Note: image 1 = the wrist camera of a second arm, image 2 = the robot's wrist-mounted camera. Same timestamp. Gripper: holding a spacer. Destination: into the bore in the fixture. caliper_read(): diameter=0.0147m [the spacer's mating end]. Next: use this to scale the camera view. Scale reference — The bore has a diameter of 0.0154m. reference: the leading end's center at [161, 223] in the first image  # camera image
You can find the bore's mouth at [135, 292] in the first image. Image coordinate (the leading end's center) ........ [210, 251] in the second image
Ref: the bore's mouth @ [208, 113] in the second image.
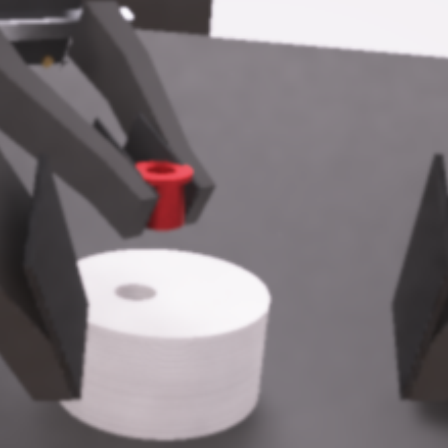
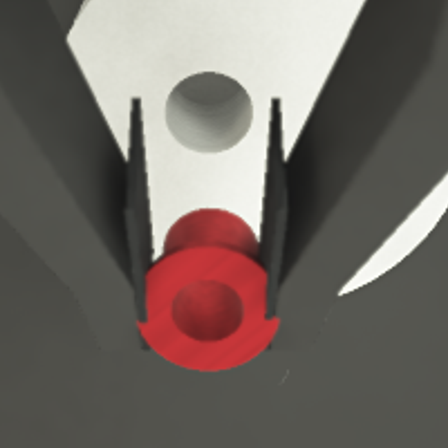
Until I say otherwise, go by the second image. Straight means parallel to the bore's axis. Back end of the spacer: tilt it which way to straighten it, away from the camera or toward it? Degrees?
Away from the camera, 2.1°
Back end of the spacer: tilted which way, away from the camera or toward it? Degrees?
Toward the camera, 2.1°
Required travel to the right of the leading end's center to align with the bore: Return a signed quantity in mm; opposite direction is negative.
0
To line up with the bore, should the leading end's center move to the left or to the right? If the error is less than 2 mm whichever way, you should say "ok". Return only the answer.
ok
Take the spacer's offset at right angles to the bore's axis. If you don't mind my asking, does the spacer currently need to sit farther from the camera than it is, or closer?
closer
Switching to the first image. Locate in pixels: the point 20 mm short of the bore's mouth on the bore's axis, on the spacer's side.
[137, 237]
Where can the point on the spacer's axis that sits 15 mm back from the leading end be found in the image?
[161, 178]
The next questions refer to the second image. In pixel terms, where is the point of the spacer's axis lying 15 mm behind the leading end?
[208, 302]
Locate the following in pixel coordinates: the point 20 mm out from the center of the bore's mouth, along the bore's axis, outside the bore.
[209, 161]
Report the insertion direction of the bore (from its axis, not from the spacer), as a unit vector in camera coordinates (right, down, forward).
[0.00, -0.58, 0.81]
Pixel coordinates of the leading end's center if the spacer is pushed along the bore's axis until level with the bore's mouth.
[210, 171]
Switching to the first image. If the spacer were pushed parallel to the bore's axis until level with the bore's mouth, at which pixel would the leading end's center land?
[157, 303]
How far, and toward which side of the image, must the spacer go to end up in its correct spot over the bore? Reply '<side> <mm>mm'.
left 8mm
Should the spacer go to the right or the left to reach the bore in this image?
The left
